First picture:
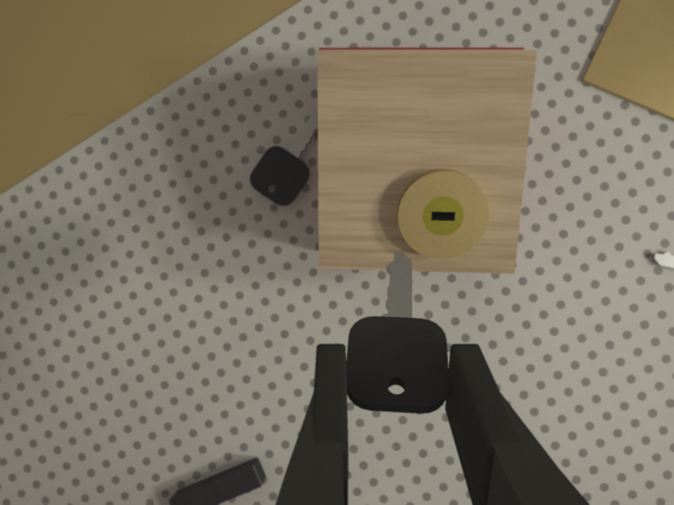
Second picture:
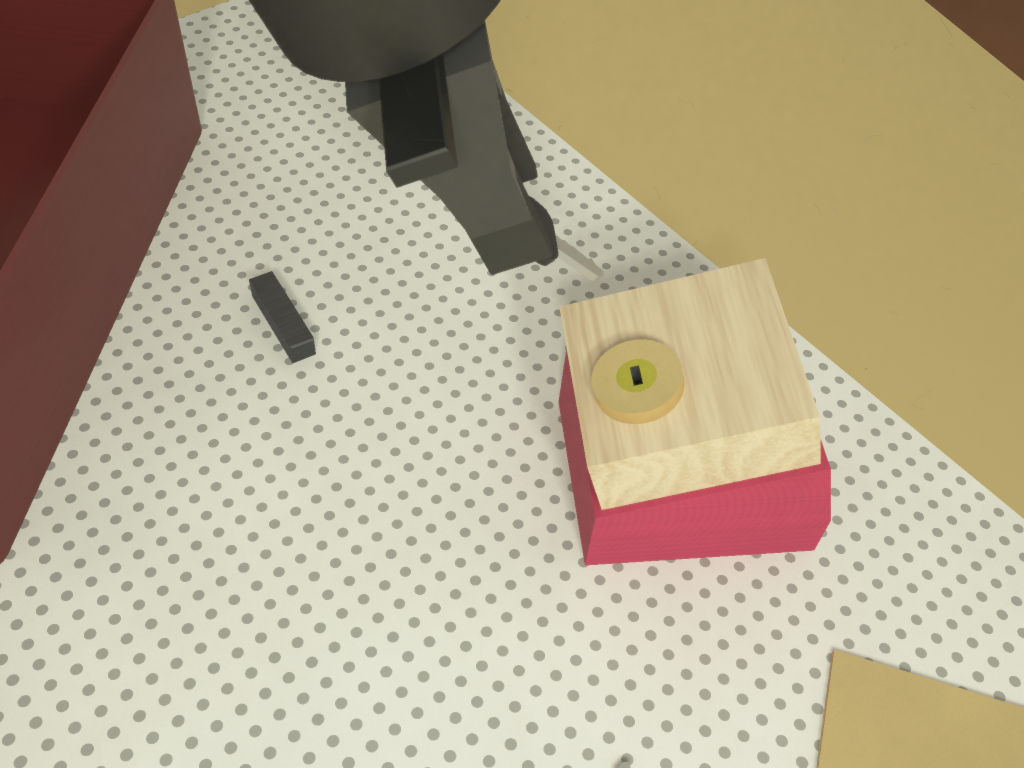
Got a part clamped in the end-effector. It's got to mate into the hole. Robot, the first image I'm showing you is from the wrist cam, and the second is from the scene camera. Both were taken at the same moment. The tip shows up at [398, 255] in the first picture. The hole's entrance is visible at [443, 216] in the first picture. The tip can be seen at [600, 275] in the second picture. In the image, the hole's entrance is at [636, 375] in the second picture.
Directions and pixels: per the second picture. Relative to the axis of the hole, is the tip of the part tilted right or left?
right
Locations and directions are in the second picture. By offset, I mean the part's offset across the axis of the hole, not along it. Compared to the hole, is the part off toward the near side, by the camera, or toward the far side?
Toward the far side, 15 mm.
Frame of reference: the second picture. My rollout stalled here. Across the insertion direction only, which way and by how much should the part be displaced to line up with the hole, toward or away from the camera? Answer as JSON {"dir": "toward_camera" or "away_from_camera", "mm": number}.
{"dir": "toward_camera", "mm": 15}
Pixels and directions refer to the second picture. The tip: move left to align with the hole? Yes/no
no
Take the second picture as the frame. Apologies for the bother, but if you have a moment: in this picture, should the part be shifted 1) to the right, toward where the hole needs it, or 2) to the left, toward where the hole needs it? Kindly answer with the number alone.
1
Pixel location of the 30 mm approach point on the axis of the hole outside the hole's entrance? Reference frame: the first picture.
[455, 240]
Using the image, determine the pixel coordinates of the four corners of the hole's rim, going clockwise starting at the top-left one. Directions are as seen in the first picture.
[431, 211], [455, 211], [454, 221], [431, 220]
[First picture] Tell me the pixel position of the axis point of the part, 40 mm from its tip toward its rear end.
[396, 391]
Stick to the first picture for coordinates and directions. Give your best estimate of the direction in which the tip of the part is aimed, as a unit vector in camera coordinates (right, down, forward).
[0.09, -0.74, 0.66]
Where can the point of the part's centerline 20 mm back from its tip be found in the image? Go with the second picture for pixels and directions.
[554, 243]
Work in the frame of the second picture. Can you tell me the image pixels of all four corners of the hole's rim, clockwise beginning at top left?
[629, 367], [639, 365], [643, 383], [633, 386]
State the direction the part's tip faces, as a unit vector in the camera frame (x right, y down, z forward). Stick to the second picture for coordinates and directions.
[0.71, 0.39, 0.59]
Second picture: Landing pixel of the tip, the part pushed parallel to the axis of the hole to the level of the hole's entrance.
[617, 341]
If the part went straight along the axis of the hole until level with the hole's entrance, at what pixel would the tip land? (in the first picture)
[395, 226]
